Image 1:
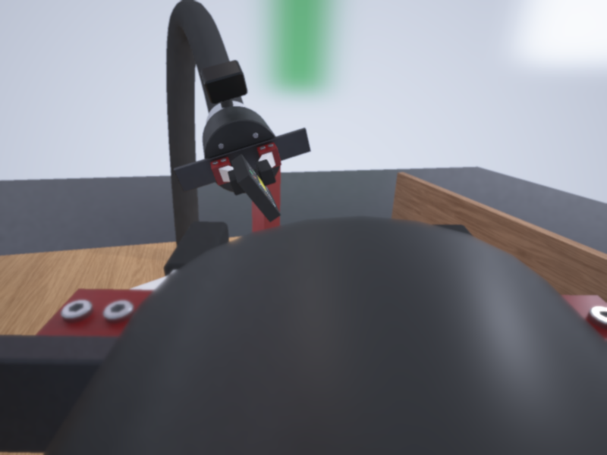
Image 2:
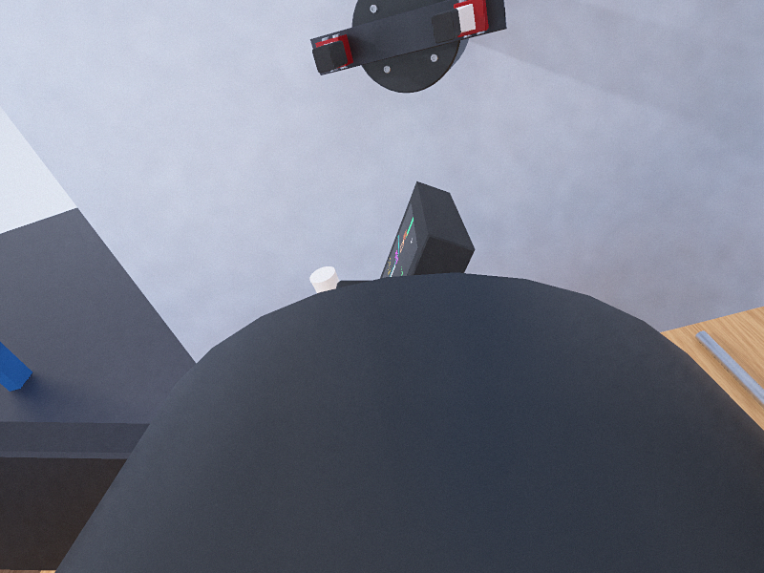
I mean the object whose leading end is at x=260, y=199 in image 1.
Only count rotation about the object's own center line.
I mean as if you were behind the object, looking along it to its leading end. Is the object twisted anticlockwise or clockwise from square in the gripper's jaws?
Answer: clockwise
